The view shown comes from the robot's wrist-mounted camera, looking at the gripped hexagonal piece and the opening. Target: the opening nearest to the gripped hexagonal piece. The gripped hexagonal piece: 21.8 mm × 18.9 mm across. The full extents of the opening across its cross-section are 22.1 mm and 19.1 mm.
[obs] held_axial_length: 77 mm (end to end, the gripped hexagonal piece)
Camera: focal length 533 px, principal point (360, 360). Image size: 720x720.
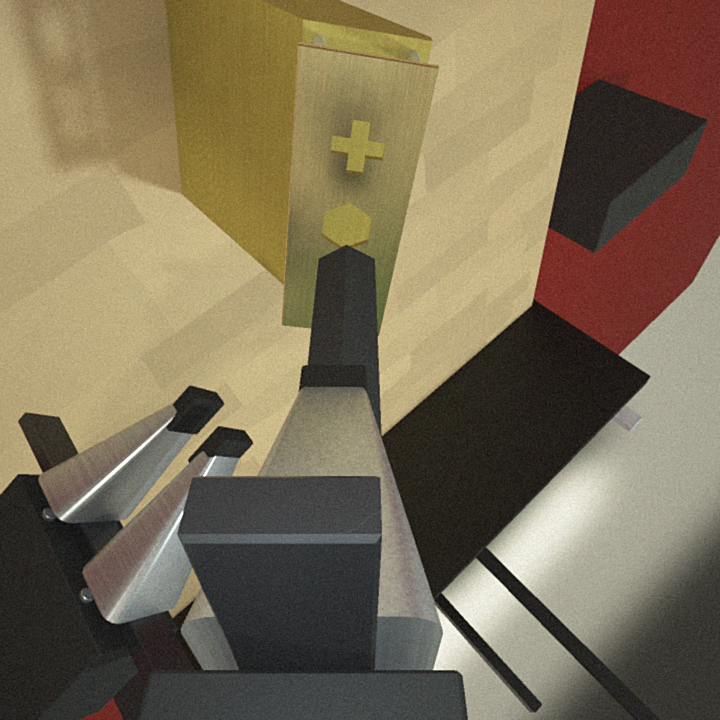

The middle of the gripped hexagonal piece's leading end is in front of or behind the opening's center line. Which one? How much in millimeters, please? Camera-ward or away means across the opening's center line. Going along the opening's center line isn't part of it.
6 mm in front

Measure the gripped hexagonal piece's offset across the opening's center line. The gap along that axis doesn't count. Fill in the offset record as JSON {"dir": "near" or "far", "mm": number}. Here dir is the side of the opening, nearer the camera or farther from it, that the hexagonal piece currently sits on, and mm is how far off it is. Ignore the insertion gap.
{"dir": "near", "mm": 6}

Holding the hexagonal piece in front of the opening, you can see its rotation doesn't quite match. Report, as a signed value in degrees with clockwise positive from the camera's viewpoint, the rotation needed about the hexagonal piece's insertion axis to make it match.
+8 degrees

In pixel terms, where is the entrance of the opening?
(346, 227)

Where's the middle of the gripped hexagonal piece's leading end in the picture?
(347, 272)

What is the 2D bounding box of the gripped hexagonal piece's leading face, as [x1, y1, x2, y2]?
[318, 246, 374, 296]

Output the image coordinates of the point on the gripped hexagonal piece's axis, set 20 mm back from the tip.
(345, 308)

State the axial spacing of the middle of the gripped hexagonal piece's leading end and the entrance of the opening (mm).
42

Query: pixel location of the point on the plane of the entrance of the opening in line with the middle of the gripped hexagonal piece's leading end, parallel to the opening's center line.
(348, 213)
